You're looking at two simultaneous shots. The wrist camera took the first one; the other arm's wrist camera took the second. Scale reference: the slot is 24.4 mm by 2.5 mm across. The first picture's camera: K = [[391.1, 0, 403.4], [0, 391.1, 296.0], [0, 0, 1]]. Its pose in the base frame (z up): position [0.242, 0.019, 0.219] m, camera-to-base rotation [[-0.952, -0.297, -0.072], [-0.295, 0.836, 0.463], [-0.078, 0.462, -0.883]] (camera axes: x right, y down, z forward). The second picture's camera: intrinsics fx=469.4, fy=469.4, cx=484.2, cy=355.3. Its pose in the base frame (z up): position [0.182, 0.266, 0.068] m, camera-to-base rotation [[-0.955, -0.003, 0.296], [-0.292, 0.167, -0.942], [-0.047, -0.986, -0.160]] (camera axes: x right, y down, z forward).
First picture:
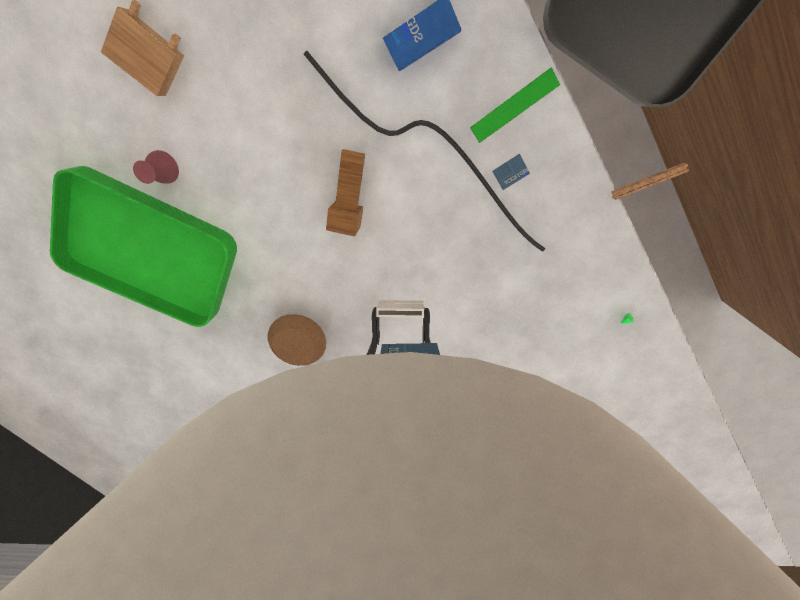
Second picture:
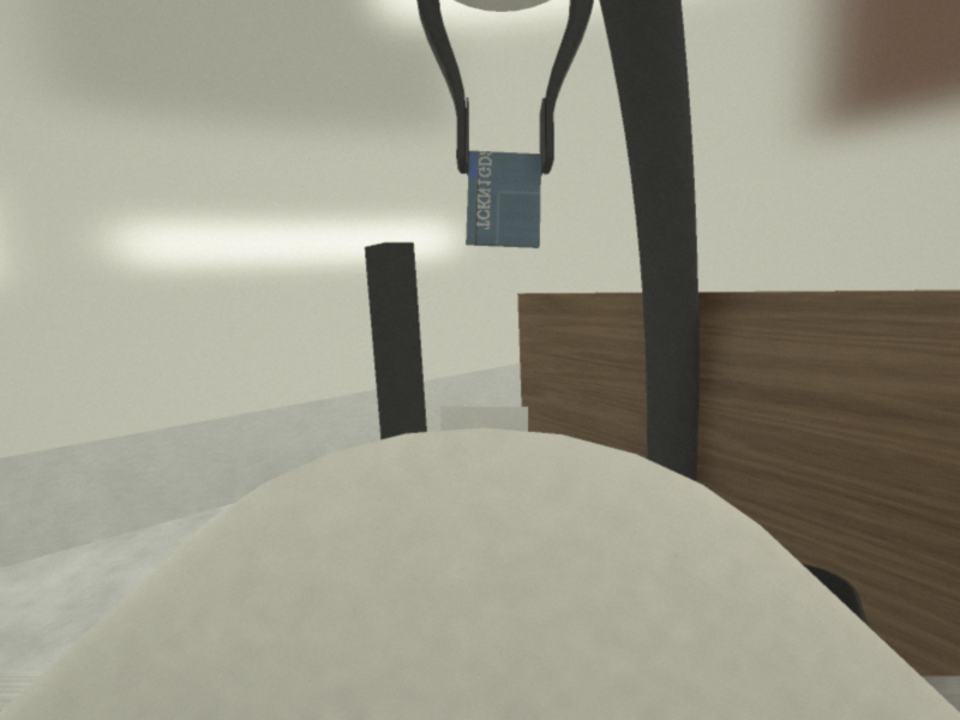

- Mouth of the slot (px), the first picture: (400, 312)
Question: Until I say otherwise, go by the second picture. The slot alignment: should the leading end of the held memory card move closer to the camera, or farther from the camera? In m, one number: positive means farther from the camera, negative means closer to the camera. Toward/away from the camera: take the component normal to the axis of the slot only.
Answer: 0.002
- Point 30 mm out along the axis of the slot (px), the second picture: (484, 313)
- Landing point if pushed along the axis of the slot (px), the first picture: (410, 316)
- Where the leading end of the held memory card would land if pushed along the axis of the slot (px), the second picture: (502, 406)
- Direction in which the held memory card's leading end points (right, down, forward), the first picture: [0.00, -0.20, 0.98]
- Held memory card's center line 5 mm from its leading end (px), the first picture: (409, 349)
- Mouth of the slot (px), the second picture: (484, 406)
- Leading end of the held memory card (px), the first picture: (409, 345)
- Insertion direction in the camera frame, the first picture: [0.02, -0.20, 0.98]
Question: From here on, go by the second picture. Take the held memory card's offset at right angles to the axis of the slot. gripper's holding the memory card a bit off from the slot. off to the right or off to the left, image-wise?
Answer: to the right
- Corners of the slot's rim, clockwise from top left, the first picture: (378, 310), (421, 311), (421, 315), (378, 314)
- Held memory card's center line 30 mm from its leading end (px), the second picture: (504, 159)
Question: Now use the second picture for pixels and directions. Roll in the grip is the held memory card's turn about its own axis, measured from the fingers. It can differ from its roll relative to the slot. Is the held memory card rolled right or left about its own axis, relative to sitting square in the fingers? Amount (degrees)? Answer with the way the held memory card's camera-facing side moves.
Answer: Right, 2 deg
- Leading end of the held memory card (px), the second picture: (502, 245)
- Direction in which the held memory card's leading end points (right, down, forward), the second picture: [-0.03, 0.99, -0.12]
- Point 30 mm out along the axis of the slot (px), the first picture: (398, 327)
